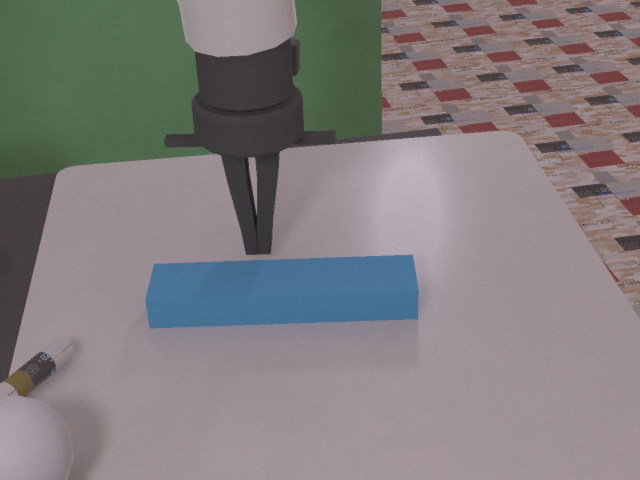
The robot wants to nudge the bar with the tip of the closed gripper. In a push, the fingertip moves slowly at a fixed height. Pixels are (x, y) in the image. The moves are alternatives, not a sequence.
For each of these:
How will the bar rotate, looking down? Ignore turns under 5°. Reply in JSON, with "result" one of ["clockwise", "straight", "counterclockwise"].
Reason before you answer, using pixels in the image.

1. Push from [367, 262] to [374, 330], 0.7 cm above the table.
Center of mass: [283, 290]
Looking along the push, its line passes 6.0 cm left of the center of mass.
Pushing on the left turns it clockwise.
Answer: {"result": "clockwise"}

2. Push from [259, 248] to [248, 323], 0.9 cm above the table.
Center of mass: [283, 290]
Looking along the push, its line passes 2.1 cm right of the center of mass.
Pushing on the right turns it counterclockwise.
Answer: {"result": "counterclockwise"}

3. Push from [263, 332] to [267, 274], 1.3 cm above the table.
Center of mass: [283, 290]
Looking along the push, its line passes 1.2 cm left of the center of mass.
Pushing on the left turns it clockwise.
Answer: {"result": "clockwise"}
